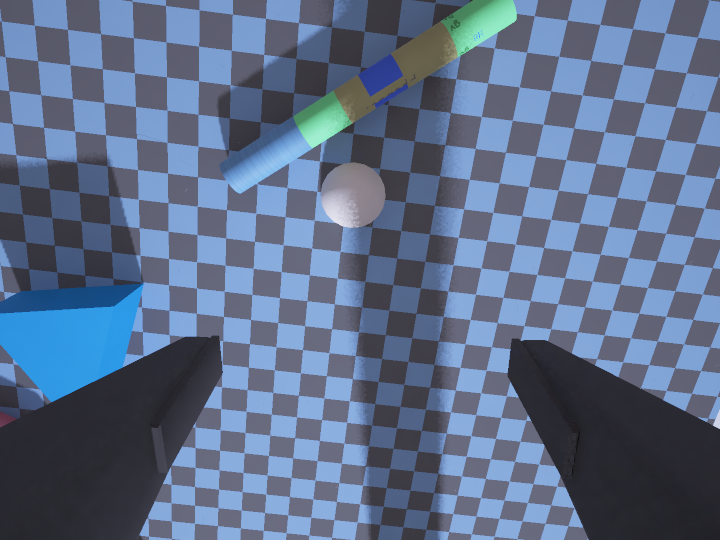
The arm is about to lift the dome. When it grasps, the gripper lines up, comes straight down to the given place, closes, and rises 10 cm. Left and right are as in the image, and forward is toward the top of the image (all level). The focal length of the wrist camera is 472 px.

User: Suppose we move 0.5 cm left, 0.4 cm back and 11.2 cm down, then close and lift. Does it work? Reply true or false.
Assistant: false

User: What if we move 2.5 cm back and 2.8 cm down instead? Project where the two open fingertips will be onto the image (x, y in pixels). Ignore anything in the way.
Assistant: (253, 380) and (476, 383)

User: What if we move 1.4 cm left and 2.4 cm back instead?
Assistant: (178, 432) and (448, 435)
